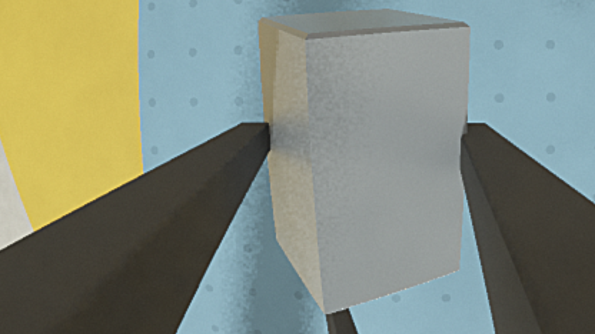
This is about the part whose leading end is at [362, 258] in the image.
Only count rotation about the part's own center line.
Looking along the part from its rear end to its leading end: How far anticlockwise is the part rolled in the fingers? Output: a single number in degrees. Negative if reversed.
29.5
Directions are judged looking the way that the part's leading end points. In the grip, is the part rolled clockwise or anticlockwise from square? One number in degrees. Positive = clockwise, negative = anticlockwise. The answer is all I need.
-29.5
